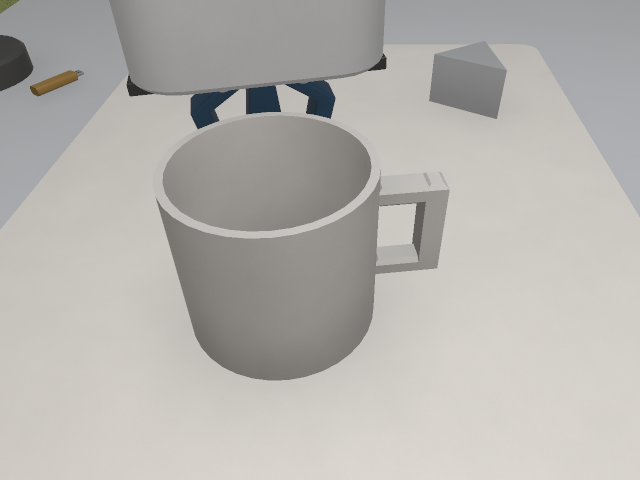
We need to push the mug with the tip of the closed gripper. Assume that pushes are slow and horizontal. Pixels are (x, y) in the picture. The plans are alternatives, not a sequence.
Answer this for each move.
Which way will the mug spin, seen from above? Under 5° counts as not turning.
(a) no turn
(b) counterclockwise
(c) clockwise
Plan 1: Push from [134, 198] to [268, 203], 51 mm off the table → c
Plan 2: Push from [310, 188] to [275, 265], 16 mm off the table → b
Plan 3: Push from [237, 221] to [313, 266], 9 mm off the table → c
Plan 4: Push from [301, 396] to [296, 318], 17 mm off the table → a
